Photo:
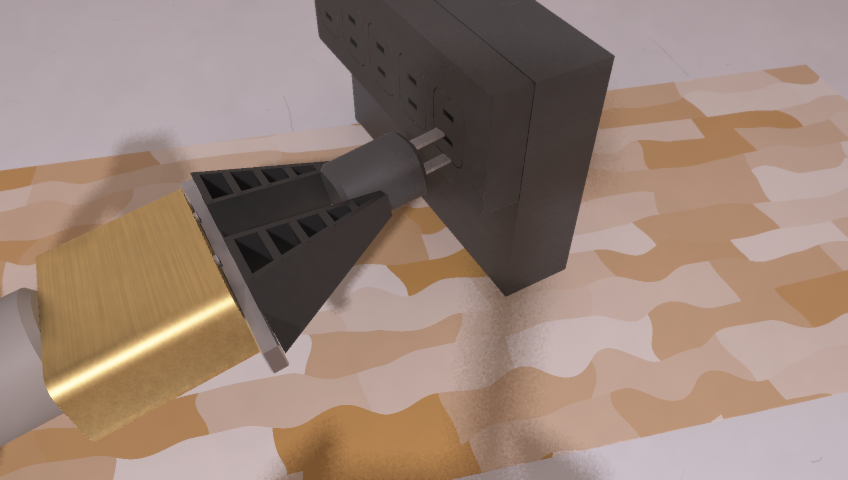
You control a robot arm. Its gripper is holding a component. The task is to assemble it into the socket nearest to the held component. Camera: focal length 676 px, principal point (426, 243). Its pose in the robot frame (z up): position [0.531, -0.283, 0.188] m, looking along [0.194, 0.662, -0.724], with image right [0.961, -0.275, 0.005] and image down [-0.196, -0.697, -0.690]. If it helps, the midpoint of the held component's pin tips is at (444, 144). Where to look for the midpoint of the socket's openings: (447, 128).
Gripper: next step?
Tilt the component's back end 7° up in the image and 6° closer to the camera, pivoting on its tip. Turn it 13° clockwise, as seen from its back end. Shift the component 5.7 mm up in the image and 6.1 mm farther from the camera. Then slide it straight in.
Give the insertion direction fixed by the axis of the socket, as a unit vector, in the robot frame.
[0.97, 0.24, 0.00]
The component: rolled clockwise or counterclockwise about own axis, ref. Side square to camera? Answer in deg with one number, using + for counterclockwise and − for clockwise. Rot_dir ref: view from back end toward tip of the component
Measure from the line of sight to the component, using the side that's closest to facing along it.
-33
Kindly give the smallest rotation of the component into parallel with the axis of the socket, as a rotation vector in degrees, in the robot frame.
[-2, 8, 0]
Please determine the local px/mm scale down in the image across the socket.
2.4
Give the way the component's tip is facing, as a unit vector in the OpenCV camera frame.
[0.86, -0.46, 0.24]
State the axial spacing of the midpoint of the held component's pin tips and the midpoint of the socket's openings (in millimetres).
6.6 mm
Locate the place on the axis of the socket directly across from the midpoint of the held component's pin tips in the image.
(434, 133)
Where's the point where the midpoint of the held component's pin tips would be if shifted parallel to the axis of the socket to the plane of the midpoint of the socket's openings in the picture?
(458, 139)
